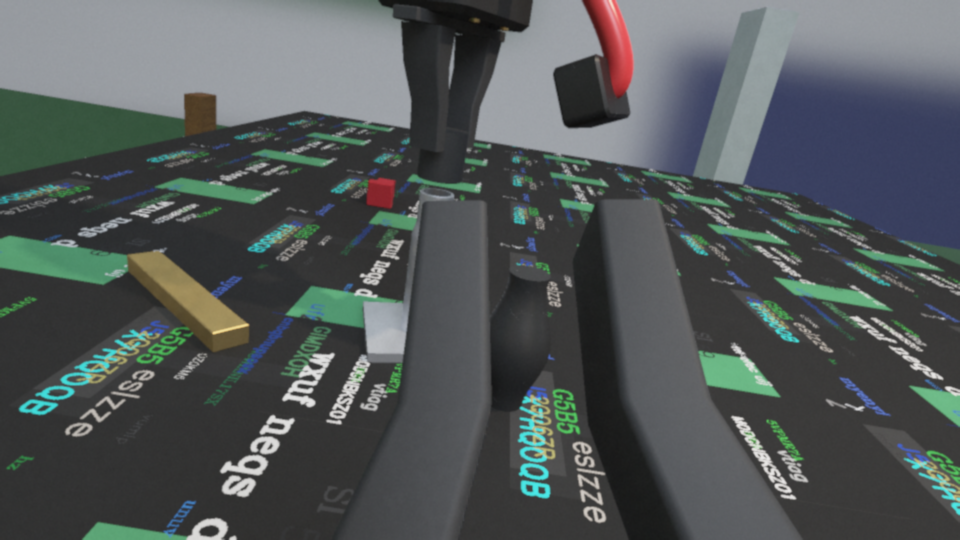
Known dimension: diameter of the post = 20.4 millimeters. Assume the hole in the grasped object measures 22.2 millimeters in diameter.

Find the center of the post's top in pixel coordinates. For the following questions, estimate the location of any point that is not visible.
[437, 192]
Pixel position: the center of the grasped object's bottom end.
[439, 178]
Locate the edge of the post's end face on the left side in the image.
[420, 190]
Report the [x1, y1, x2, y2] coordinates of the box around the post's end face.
[420, 188, 453, 197]
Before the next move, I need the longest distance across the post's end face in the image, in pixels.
33
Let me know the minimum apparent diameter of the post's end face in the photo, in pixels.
8
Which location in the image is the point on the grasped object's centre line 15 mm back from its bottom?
[442, 152]
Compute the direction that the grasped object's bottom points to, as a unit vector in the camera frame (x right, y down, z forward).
[-0.16, 0.92, 0.35]
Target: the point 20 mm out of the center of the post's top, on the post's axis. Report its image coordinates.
[441, 159]
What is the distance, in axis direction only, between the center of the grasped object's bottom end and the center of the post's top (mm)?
8.3
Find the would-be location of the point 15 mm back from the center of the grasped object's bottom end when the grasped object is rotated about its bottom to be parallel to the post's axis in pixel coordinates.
[442, 152]
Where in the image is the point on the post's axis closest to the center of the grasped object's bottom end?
[439, 178]
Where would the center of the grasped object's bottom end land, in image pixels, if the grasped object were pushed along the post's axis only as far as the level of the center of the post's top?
[437, 191]
